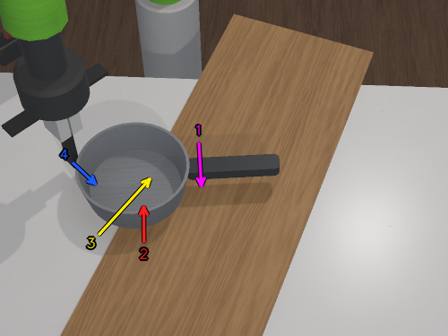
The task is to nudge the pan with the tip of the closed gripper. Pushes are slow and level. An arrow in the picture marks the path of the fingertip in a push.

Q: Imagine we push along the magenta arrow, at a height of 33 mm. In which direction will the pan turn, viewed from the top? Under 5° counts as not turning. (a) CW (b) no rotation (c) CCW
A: a
